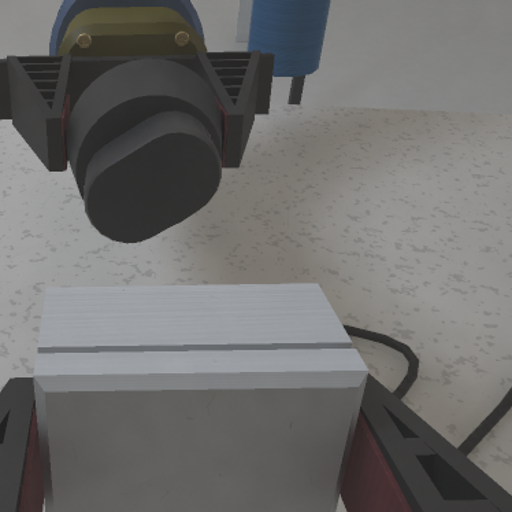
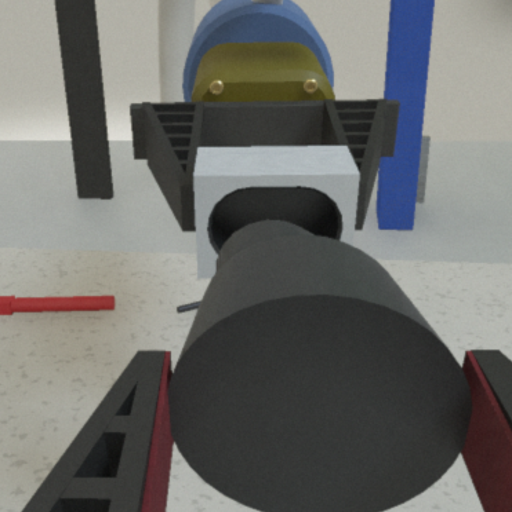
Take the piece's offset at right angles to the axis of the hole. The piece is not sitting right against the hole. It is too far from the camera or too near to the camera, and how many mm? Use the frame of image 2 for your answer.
Too near to the camera, by 11 mm.
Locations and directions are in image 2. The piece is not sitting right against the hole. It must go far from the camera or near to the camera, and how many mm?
Far from the camera, by 11 mm.
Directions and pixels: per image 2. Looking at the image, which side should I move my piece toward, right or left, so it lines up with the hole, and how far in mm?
Left, 3 mm
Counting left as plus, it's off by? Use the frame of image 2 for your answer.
-3 mm
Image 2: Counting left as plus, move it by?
3 mm
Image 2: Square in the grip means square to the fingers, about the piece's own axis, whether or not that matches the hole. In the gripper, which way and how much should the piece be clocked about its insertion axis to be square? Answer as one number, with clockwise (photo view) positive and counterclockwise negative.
-31°
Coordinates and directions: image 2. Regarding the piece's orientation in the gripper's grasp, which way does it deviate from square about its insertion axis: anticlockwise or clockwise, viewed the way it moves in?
Clockwise
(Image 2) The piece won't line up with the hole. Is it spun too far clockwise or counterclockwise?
It's spun 31° too far clockwise.
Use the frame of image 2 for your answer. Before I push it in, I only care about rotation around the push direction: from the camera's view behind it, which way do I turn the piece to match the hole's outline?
Counterclockwise
